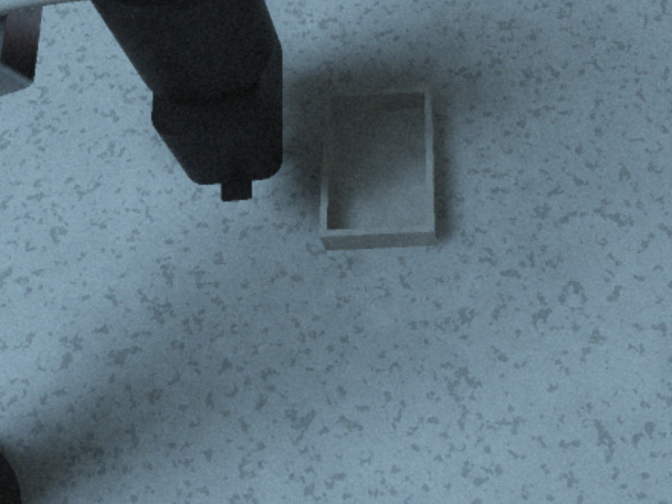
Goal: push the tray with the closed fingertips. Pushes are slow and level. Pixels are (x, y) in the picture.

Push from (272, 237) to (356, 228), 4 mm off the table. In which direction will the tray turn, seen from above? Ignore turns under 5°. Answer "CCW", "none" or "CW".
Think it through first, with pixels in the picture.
In the picture, it goes mostly right.
The center of mass is at (379, 169).
The push's line passes below the center of mass.
Pushing right, below the center of mass, turns it counterclockwise.
Answer: CCW
